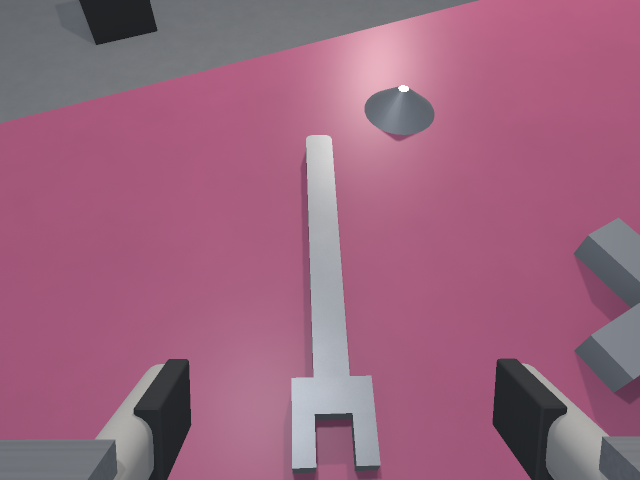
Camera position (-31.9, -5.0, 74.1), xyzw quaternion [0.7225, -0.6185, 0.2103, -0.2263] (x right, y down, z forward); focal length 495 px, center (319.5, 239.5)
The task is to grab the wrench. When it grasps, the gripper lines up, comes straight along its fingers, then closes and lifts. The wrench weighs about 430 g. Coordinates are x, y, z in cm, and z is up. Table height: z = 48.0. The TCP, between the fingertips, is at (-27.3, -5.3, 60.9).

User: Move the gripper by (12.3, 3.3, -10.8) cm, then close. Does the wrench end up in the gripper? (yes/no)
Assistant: no

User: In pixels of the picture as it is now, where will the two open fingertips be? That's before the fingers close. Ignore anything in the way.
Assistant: (231, 242) and (369, 243)

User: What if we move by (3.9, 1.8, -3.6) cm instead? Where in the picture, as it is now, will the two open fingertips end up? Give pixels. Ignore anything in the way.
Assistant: (191, 317) and (409, 317)

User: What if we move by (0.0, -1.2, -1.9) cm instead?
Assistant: (242, 420) and (515, 419)

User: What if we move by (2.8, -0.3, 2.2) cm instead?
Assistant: (216, 265) and (523, 266)

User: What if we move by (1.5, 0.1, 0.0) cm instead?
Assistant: (202, 341) and (487, 341)
